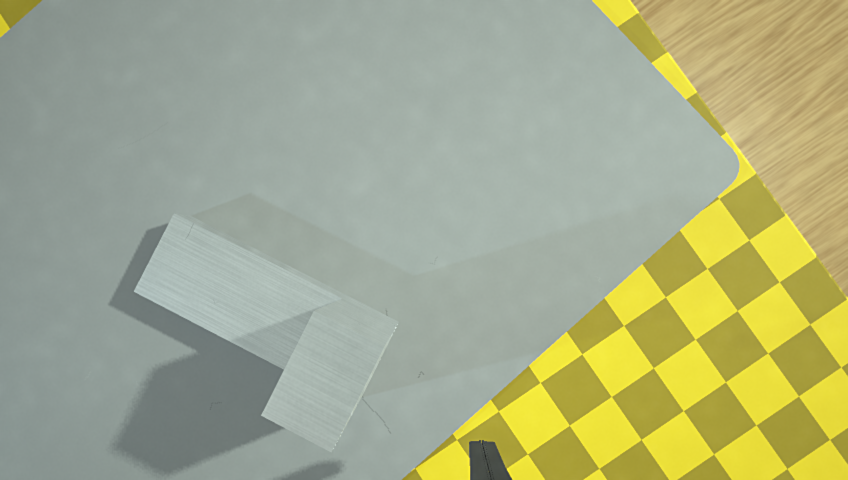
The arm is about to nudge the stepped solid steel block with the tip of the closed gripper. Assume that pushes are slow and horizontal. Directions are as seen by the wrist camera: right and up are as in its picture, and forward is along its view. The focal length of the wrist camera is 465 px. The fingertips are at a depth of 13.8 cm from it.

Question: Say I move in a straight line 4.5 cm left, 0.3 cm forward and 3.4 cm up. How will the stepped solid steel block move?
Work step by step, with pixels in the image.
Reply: The push goes from [481, 446] to [332, 330].
In the image, it goes mostly left.
The center of mass is at [297, 330]. Projected to the push's height, it's at [277, 340].
The push's line passes above the center of mass.
Pushing left, above the center of mass, turns it counterclockwise.
Answer: It slides, and turns counterclockwise by about 15° (seen from above).
